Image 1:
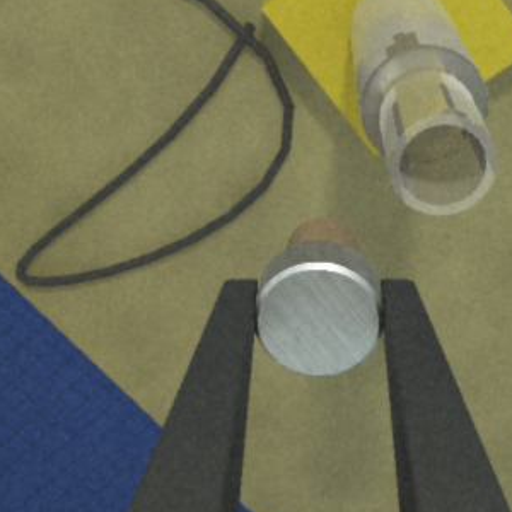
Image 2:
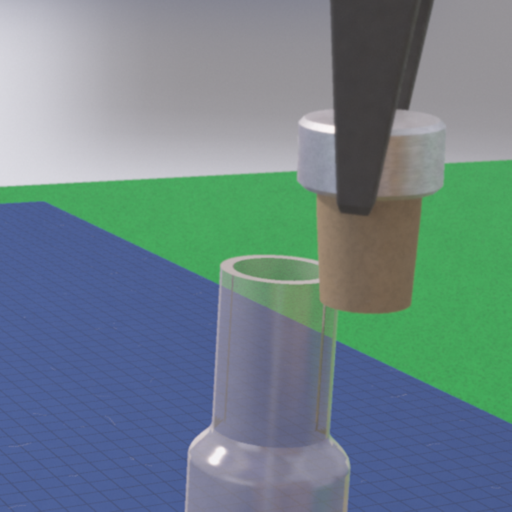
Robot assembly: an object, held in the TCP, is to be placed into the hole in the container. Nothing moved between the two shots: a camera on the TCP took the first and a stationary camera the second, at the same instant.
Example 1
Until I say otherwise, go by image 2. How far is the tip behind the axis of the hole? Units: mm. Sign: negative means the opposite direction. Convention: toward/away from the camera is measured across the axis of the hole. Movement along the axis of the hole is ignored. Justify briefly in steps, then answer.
Image 2: tip at [365, 300], hole at [280, 269]
Image 1: tip at [322, 250], hole at [442, 165]
Let g be the gap along the axis, d the offset away from image 2's camera, and s the offset to the right in image 2
s ≈ 16.9 mm
In image 2 it looks -4.8 mm out along the axis: 0.97 g + 0.23 d - 0.01 s = -4.8
In image 1 it looks -32.6 mm across the axis (right is positive): 0.98 d - 0.21 s = -32.6
Solving: g = 2.3 mm, d = -29.6 mm
Answer: -29.6
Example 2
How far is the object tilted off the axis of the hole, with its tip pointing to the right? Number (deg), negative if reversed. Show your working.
Tip at [365, 300]
10 mm back along its center line: [367, 249]
If it were straight, that would be at [369, 248]
The difference has a component of 1.9 px to the left
At about 5.5 px/mm, that's 1.9 / 5.5 = 0.3 mm
Its tail end leans asin(0.3 / 10) = 2° that way, so its tip points to the right
Answer: 2
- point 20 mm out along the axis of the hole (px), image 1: [454, 201]
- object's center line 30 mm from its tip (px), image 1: [318, 312]
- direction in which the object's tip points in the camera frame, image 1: [0.03, -0.39, 0.92]
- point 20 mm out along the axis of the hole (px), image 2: [286, 174]
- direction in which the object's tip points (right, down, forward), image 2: [0.01, 0.98, 0.20]
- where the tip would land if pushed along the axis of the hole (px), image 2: [364, 312]
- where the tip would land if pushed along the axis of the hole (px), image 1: [322, 246]
